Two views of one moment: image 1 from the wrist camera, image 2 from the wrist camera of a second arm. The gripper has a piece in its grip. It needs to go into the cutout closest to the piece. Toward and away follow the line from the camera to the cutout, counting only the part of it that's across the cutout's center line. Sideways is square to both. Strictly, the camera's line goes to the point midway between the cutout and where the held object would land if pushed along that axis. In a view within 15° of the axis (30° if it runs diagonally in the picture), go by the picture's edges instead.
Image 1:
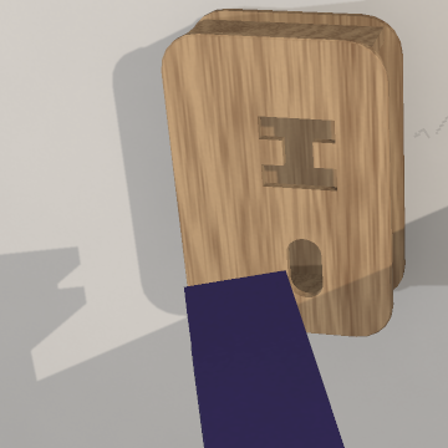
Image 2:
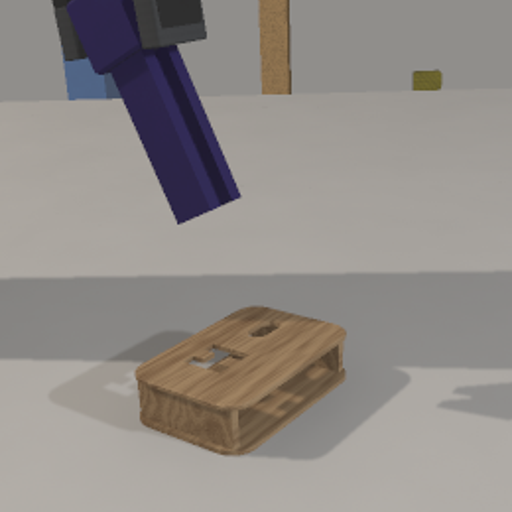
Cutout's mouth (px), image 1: (297, 154)
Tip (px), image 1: (239, 320)
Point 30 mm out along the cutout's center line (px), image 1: (249, 231)
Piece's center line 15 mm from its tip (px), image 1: (253, 381)
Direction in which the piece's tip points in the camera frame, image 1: [-0.31, -0.35, 0.88]
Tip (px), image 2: (209, 211)
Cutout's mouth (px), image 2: (216, 358)
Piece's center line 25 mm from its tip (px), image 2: (176, 133)
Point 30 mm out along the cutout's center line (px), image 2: (210, 270)
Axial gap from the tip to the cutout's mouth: 46.8 mm
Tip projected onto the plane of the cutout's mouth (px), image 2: (219, 349)
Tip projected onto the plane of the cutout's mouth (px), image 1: (316, 180)
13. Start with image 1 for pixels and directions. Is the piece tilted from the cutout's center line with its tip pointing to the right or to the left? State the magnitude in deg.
Left, 21°
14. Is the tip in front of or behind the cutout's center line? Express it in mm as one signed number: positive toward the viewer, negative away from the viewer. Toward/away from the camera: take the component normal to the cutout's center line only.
-3.2
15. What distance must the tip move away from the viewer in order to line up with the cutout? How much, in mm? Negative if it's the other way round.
-3.2
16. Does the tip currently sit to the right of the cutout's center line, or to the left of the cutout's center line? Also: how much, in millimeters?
Right, 5.7 mm
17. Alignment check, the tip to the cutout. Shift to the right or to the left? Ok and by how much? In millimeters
Left, 5.7 mm
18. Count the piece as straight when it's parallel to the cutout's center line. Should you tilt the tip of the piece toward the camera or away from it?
toward
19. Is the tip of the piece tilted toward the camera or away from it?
away
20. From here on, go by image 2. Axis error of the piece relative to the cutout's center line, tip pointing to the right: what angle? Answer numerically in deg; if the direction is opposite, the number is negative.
20
